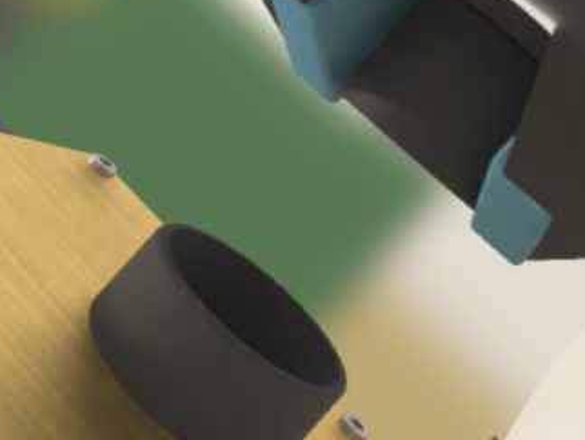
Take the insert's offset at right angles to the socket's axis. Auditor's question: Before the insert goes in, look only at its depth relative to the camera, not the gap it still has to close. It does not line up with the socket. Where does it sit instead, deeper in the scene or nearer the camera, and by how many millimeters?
Deeper in the scene, 5 mm
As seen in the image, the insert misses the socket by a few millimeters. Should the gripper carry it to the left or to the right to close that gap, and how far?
To the left, 1 mm
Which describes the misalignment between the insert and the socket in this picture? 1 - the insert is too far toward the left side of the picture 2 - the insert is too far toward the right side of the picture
2
